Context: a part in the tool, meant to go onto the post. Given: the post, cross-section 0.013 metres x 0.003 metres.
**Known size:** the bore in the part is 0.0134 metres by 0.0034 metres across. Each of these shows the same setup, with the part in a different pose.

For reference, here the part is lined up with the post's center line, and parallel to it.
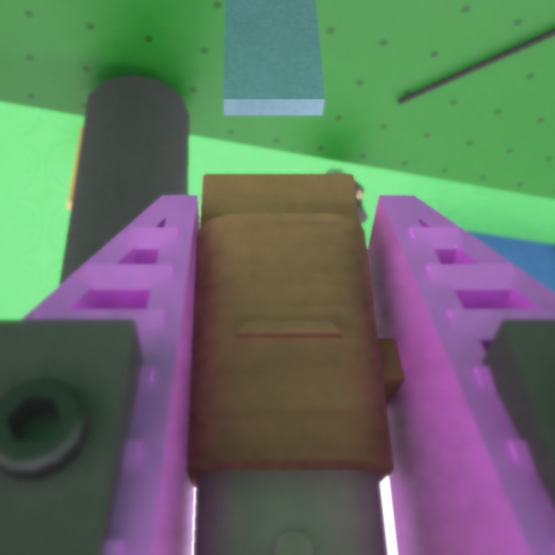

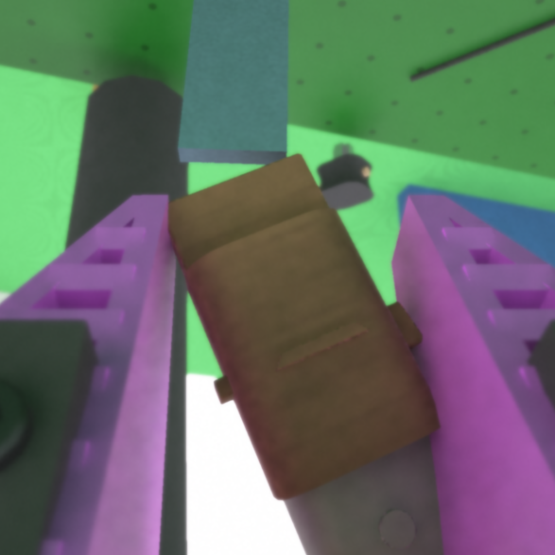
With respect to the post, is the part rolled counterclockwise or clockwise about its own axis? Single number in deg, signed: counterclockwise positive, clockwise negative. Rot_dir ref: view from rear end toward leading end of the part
0.0
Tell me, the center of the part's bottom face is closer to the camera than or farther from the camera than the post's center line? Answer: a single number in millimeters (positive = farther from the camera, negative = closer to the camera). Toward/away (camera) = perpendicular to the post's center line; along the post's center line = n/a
-0.1

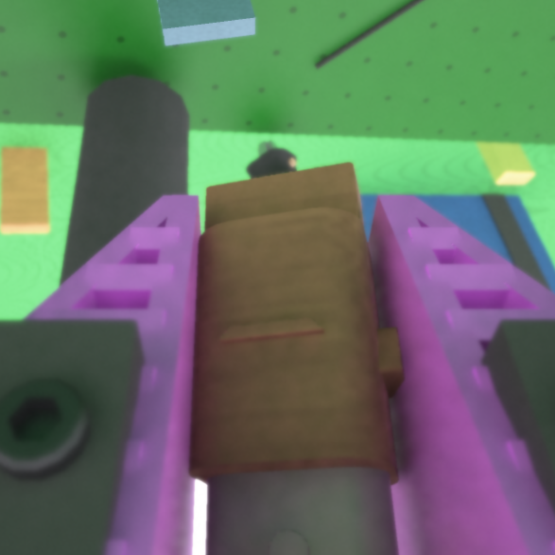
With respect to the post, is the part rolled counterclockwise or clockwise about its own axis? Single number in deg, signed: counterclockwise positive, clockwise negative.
+16.2
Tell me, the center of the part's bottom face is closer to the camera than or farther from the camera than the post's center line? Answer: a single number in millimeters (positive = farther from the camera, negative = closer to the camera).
+1.2

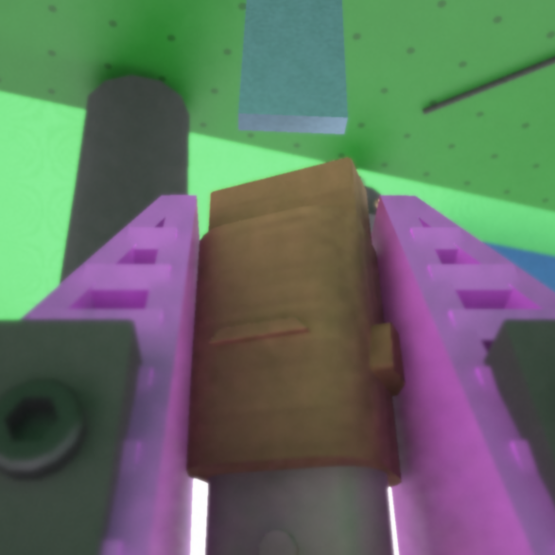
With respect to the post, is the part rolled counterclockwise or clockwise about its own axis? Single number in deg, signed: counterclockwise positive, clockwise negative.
+24.4
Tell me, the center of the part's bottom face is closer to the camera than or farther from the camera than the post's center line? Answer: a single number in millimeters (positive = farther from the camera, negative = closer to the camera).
+3.3

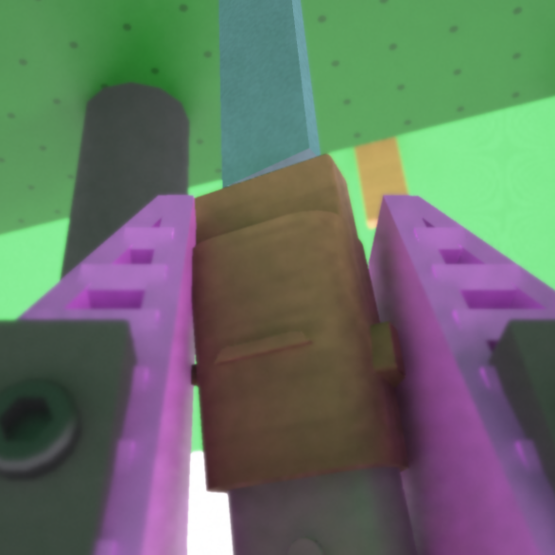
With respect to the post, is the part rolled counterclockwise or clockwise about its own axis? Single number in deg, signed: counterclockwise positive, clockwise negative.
-10.0
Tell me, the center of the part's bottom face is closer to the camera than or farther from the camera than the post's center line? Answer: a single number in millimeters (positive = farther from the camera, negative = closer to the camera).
-3.0

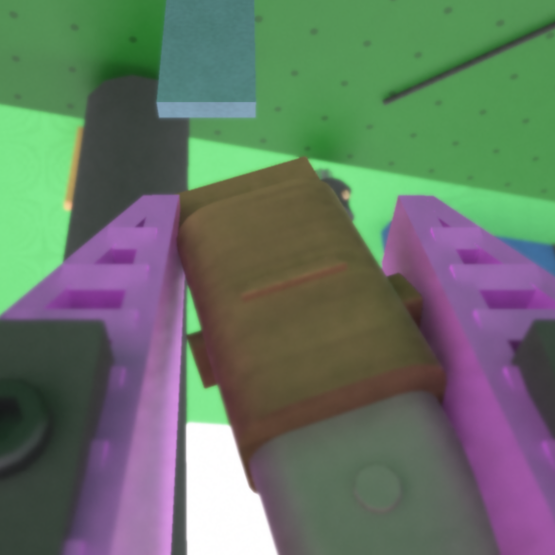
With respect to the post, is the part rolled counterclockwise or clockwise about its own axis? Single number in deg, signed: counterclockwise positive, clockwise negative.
+6.2
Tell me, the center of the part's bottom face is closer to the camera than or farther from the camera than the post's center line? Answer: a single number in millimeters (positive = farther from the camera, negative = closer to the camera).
-0.3

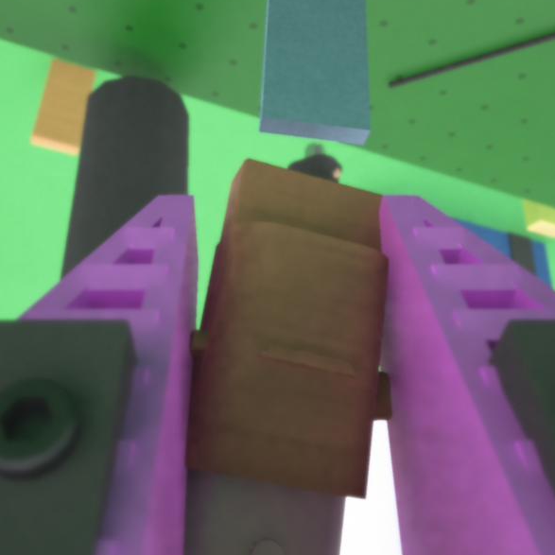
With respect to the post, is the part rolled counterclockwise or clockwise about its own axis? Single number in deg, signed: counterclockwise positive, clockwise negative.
-8.5
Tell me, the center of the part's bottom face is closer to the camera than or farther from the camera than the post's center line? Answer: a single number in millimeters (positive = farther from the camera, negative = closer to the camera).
+1.7

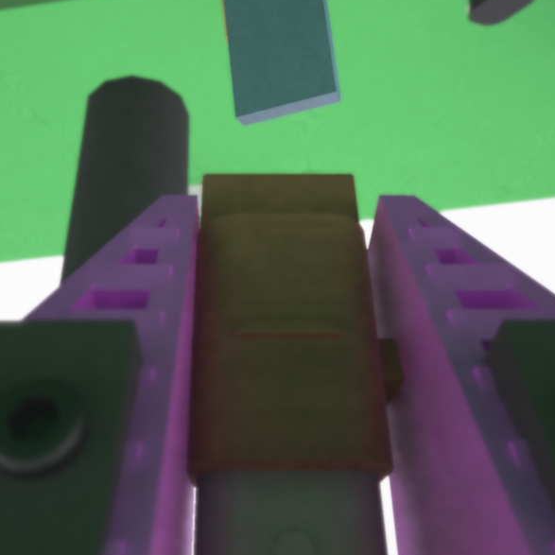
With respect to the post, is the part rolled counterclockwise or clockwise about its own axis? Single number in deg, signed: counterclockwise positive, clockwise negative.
-22.1
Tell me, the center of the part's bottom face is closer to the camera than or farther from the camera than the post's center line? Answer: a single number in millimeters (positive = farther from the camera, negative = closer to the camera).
-1.1
